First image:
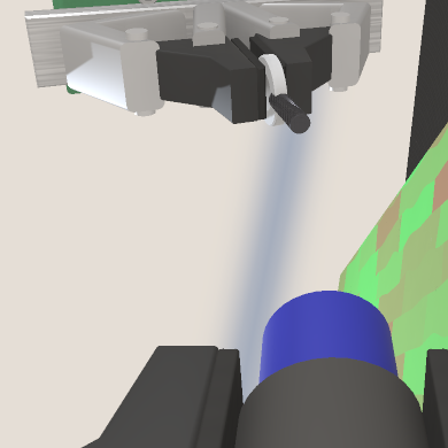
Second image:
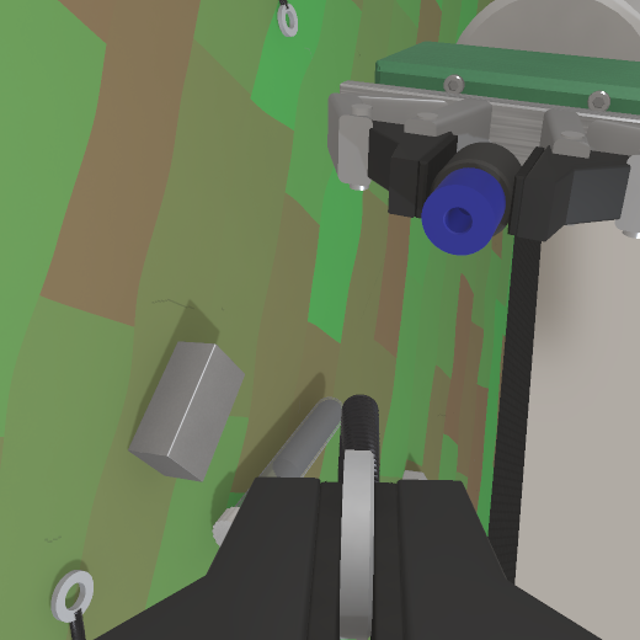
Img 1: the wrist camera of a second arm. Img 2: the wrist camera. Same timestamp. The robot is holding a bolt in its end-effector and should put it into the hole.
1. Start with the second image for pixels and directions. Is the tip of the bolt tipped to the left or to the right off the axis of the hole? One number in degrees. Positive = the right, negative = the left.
-20

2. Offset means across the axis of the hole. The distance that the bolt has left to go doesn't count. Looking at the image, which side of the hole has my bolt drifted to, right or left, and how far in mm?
Right, 3.1 mm

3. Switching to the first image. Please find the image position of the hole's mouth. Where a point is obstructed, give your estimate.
[327, 343]

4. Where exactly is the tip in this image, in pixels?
[300, 124]

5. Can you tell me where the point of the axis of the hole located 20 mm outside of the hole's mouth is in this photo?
[322, 237]

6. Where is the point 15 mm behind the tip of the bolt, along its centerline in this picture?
[275, 95]

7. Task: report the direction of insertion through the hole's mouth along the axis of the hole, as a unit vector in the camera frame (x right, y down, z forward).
[0.04, 0.42, -0.91]

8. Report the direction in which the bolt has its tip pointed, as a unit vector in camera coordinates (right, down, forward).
[0.37, 0.41, -0.83]

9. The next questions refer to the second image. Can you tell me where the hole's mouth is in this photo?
[457, 220]

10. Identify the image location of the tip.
[360, 408]

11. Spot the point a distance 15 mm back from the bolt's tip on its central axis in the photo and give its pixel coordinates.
[358, 512]

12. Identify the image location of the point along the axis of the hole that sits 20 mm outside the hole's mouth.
[426, 266]

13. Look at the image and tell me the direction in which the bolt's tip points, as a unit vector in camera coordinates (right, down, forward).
[0.00, -0.43, 0.90]

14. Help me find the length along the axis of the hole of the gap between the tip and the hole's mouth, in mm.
57.1 mm

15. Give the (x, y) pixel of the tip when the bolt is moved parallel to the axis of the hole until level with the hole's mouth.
[475, 222]

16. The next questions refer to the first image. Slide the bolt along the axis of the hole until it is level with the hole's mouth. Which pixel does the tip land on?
[296, 341]
